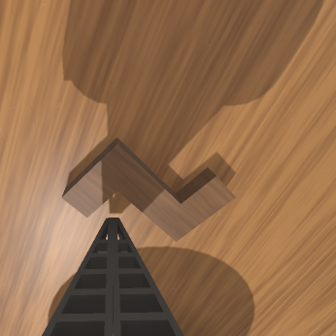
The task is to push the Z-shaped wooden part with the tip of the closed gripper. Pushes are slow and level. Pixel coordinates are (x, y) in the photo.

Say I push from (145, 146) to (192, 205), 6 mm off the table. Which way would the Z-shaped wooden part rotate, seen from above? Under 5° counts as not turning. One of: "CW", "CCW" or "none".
CW

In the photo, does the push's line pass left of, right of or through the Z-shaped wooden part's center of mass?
Right of it

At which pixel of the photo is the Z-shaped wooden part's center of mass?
(148, 192)

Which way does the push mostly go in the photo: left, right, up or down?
down
